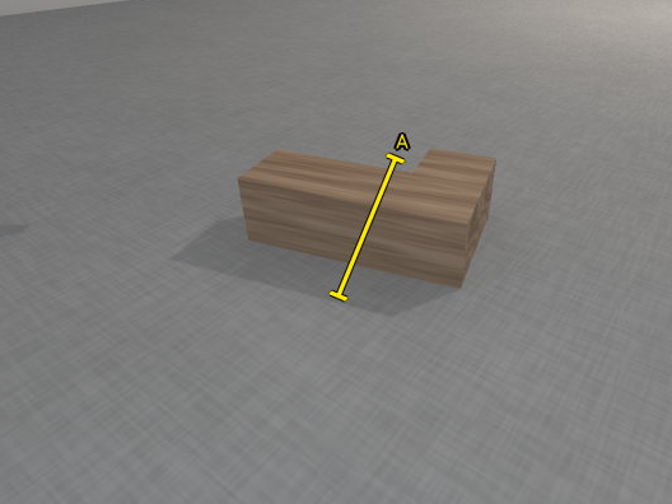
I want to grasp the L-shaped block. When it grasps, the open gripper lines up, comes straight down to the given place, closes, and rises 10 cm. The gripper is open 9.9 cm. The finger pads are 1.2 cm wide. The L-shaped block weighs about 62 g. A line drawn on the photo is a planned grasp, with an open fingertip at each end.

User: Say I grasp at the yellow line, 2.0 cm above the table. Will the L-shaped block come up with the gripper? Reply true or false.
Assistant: true
